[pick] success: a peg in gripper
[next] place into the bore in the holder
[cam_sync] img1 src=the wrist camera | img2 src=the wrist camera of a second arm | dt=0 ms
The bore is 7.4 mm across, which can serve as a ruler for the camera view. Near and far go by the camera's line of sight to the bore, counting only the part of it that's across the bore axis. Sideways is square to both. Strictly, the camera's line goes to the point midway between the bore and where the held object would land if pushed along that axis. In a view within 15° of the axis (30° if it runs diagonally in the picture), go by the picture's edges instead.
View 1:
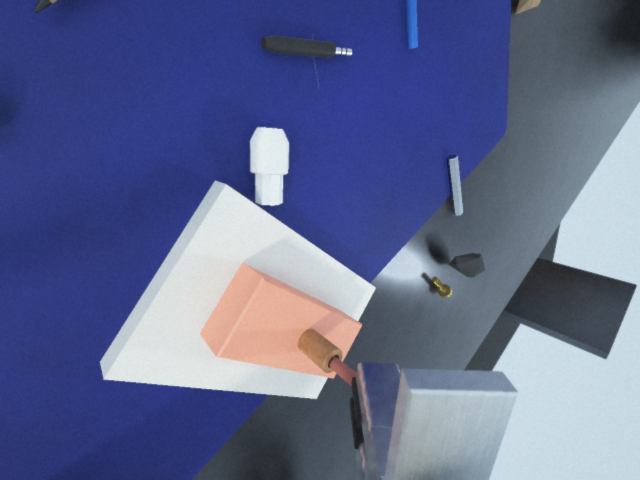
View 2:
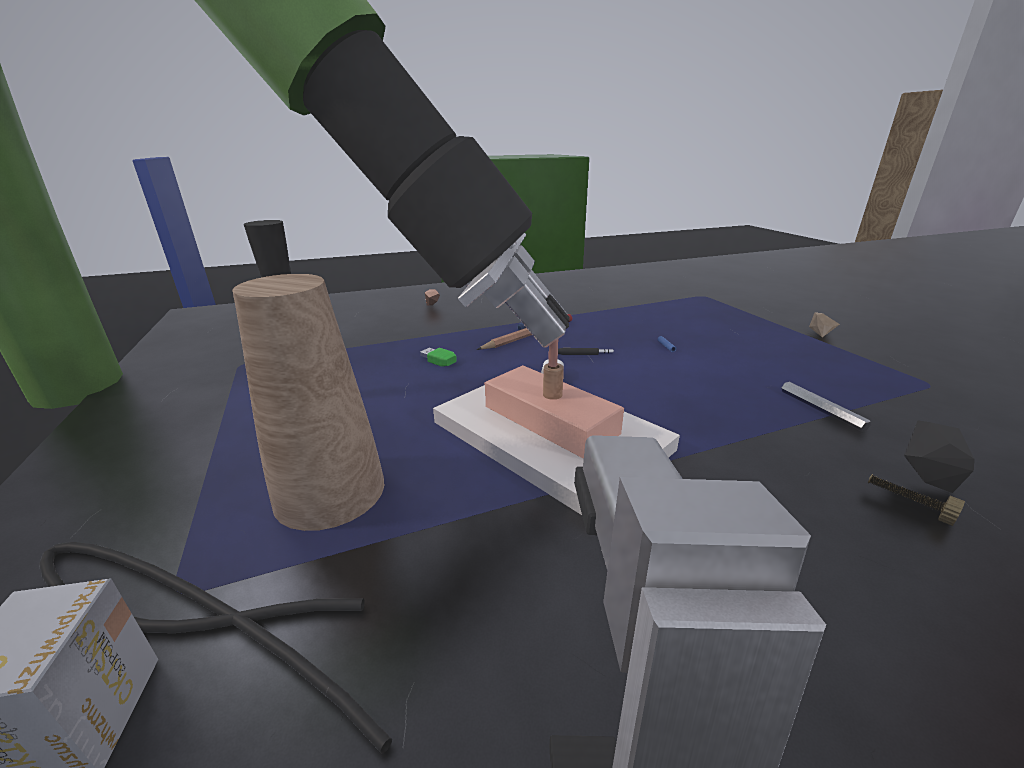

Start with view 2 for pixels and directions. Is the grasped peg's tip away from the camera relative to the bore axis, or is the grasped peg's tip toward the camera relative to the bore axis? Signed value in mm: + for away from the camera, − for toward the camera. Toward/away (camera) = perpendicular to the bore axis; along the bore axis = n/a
0

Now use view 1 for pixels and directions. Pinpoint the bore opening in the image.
(333, 361)

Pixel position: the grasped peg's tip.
(333, 362)

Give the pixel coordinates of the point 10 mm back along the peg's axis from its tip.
(347, 374)

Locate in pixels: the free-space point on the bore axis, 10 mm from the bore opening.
(348, 373)

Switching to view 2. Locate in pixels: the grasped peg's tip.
(552, 366)

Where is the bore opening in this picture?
(553, 366)

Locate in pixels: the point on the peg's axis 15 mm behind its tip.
(553, 344)

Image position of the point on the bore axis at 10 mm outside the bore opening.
(554, 352)

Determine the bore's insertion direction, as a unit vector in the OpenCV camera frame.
[0.01, 0.89, 0.46]

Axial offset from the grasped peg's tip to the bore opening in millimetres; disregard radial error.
0 mm

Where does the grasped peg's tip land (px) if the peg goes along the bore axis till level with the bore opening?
(552, 366)

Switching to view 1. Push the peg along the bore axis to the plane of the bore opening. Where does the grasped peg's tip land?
(332, 361)
